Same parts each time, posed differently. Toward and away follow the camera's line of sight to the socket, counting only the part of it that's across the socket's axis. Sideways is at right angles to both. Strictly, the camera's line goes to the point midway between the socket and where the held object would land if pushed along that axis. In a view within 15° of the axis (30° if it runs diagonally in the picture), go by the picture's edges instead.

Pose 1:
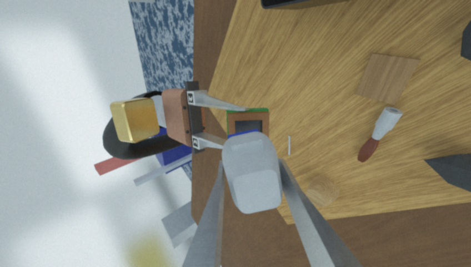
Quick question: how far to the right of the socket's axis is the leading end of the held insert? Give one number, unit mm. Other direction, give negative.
-6
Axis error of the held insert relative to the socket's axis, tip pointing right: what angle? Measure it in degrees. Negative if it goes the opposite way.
-1
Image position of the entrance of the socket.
[248, 133]
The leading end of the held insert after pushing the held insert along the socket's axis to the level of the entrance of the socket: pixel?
[243, 135]
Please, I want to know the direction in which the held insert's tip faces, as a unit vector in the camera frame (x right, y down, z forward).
[-0.05, -0.34, 0.94]
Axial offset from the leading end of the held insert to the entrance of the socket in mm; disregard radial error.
Can't tell exactly from this far: roughly 20 to 38 mm. A closer look would settle it.

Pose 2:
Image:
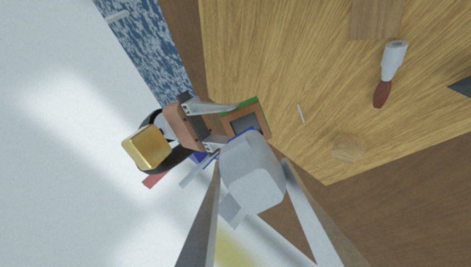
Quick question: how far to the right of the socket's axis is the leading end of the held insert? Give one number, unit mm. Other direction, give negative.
-2
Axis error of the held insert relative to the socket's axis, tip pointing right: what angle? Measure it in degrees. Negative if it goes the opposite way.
0
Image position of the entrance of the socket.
[246, 128]
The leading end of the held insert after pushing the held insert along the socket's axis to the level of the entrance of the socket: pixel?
[244, 130]
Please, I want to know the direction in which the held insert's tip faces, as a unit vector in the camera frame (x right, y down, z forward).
[-0.01, -0.35, 0.94]
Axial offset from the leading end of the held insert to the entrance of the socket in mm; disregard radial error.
Can't tell exactly from this far: roughly 24 to 42 mm. A closer look would settle it.

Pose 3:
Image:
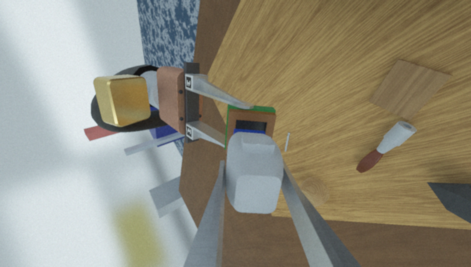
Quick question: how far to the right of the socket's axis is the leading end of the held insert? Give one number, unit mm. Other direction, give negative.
-3
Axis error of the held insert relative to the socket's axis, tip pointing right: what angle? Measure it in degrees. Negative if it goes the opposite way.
-1
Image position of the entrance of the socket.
[249, 135]
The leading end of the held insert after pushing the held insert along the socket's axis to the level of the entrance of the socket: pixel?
[246, 138]
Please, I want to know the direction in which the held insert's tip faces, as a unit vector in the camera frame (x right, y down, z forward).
[-0.02, -0.39, 0.92]
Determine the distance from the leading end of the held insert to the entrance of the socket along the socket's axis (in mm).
9 mm

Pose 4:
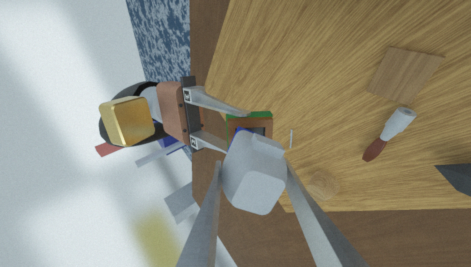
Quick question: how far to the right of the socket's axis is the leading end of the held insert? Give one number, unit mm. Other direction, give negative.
-4
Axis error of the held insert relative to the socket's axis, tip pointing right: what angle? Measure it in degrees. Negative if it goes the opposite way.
-2
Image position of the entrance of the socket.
[250, 141]
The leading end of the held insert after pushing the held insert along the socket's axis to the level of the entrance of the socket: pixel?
[244, 137]
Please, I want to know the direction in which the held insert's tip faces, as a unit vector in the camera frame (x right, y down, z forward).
[-0.05, -0.36, 0.93]
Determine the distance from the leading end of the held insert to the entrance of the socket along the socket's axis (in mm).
12 mm

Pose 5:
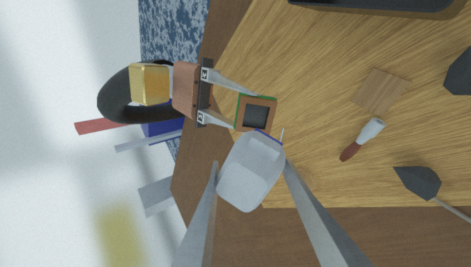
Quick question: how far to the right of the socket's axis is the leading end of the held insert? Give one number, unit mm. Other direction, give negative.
-5
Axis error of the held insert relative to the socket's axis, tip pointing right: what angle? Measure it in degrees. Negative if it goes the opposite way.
17
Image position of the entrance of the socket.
[255, 117]
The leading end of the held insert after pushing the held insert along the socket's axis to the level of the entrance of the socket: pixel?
[254, 125]
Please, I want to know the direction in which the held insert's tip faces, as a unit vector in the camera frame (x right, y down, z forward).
[0.32, -0.28, 0.90]
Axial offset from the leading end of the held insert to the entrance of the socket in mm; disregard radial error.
Can't tell exactly from this far: roughly 47 to 67 mm. A closer look would settle it.

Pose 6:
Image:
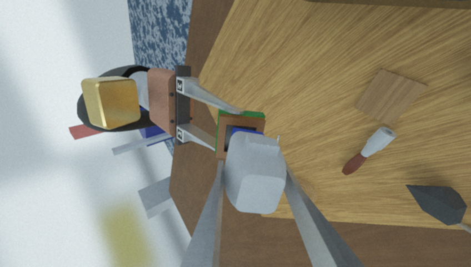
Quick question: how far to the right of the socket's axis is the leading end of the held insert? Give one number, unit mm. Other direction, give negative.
4
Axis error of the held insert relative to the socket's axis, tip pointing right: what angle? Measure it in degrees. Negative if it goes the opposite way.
-2
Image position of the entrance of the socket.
[239, 139]
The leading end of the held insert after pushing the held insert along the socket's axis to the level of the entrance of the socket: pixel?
[243, 137]
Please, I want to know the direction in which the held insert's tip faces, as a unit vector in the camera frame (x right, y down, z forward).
[-0.08, -0.39, 0.92]
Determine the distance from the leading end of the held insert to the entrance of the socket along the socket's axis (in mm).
10 mm

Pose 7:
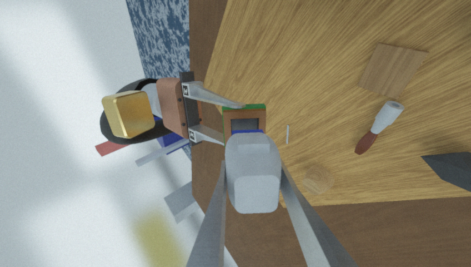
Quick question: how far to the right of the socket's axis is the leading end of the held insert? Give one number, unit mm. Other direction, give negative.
0
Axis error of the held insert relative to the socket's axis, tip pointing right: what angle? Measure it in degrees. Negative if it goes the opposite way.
0
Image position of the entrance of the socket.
[245, 131]
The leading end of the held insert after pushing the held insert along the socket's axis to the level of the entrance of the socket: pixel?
[245, 131]
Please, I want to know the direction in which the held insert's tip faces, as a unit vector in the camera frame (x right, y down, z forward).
[-0.02, -0.39, 0.92]
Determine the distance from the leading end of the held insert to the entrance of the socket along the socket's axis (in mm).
24 mm

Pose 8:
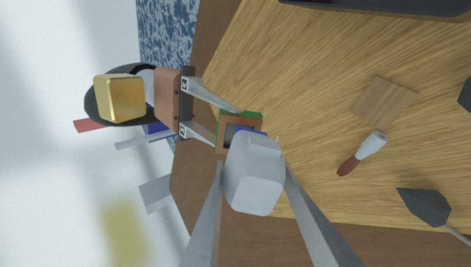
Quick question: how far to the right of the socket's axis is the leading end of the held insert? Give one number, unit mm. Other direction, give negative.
8
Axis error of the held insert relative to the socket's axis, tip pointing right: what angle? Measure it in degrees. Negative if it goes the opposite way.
1
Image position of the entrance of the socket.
[238, 137]
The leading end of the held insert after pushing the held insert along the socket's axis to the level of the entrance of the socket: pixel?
[245, 131]
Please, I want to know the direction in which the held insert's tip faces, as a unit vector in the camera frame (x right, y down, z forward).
[-0.01, -0.43, 0.90]
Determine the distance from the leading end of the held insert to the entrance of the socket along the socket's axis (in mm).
21 mm
